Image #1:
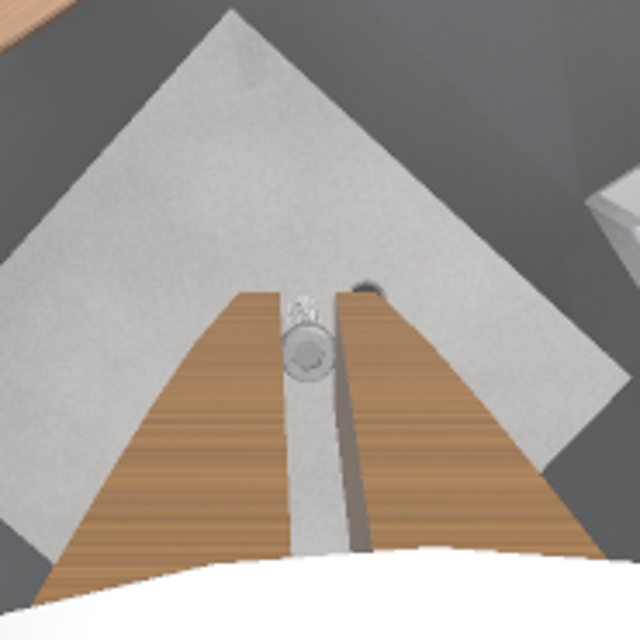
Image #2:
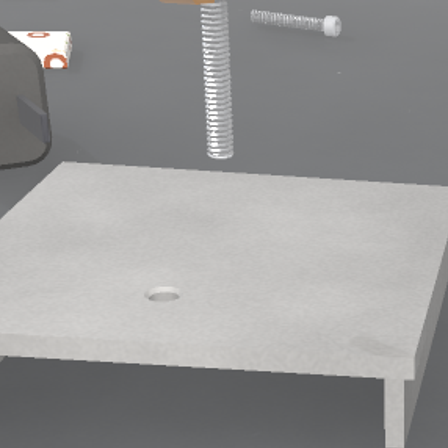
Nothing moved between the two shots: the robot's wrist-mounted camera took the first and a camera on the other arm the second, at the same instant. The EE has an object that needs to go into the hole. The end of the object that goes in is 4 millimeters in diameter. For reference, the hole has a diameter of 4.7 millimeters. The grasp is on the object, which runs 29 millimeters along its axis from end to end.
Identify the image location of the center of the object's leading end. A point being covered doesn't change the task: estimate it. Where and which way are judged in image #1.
(302, 310)

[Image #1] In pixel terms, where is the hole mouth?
(366, 301)

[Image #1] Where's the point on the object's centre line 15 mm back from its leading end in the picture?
(305, 332)

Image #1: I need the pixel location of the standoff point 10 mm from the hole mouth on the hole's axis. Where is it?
(371, 315)

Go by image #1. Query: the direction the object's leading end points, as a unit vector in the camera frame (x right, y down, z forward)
[0.01, -0.12, 0.99]

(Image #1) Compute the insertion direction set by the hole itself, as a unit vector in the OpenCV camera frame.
[0.00, -0.15, 0.99]

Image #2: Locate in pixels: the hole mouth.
(163, 294)

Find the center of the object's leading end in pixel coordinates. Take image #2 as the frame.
(220, 155)

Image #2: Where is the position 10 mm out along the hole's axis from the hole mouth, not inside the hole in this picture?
(158, 234)

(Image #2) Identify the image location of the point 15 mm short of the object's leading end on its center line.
(216, 58)

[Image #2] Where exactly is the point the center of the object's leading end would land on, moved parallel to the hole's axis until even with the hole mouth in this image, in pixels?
(230, 287)

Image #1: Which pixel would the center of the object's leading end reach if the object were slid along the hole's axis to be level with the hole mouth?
(297, 278)

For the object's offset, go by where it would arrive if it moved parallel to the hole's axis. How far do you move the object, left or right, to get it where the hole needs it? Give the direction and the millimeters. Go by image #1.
9.8 mm right

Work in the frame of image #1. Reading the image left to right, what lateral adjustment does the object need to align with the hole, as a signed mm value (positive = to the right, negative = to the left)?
+9.8 mm

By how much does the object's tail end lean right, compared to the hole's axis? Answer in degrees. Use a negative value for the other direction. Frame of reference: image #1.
-0.5

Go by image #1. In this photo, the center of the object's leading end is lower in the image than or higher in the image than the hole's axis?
higher

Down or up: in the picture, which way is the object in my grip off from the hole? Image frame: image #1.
up

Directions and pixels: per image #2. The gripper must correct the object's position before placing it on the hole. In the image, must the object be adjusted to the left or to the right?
To the left

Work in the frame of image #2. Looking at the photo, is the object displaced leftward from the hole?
No

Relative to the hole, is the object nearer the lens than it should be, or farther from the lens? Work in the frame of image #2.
Farther

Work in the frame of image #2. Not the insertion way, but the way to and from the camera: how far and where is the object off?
1.4 mm too far from the camera
